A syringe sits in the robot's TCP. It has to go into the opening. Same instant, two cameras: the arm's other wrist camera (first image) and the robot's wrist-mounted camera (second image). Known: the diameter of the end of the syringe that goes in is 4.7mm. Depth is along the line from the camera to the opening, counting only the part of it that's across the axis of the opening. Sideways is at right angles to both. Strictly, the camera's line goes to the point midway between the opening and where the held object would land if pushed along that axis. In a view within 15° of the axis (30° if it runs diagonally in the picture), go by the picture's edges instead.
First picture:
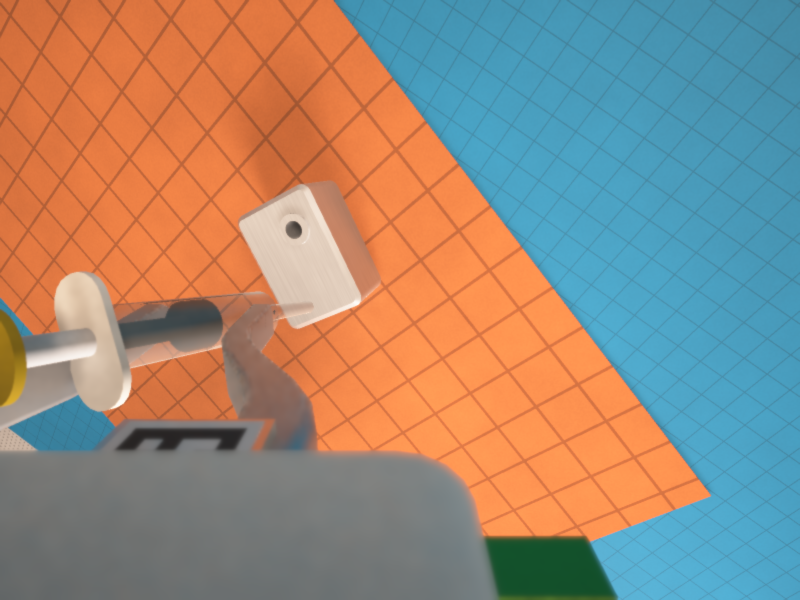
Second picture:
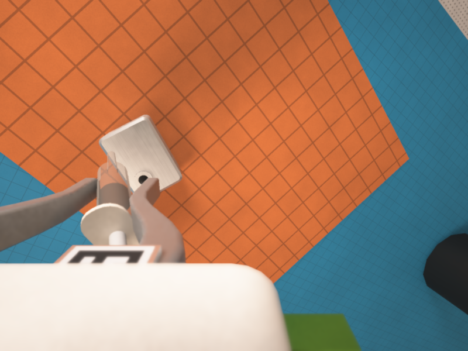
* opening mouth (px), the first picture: (293, 229)
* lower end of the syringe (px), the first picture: (308, 306)
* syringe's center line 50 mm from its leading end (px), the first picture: (178, 327)
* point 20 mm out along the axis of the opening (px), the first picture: (263, 239)
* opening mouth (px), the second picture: (143, 180)
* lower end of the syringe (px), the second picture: (111, 154)
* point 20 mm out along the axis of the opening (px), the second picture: (141, 190)
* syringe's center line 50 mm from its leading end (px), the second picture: (115, 204)
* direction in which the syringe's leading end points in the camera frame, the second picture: [-0.40, -0.46, 0.80]
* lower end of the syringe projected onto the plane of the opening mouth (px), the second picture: (116, 148)
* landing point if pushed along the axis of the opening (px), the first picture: (332, 290)
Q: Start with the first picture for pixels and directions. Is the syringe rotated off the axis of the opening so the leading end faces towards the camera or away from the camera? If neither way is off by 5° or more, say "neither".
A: neither
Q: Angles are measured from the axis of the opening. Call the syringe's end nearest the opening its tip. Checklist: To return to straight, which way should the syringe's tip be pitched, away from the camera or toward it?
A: The tip should be pitched 2° away from the camera.
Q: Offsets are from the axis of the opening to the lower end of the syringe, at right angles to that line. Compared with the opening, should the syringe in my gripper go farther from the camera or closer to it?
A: It should go farther from the camera.
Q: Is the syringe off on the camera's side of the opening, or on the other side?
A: the camera's side
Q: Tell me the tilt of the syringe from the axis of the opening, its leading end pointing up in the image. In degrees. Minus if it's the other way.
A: -15
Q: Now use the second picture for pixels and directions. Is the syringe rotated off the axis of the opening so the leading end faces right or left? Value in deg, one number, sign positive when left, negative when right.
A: 9
